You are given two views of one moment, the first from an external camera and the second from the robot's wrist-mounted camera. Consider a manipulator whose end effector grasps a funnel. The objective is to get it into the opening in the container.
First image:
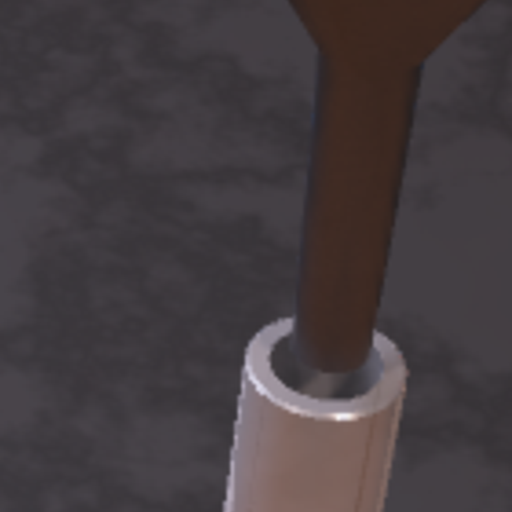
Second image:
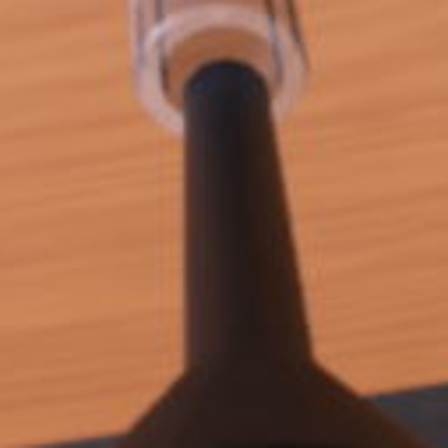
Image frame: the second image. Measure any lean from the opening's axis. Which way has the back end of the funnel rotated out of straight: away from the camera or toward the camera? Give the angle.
Toward the camera, 2°

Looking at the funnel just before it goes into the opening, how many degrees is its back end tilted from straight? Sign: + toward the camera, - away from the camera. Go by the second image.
+2°

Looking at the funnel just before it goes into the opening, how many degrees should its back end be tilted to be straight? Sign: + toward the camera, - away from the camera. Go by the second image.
-2°
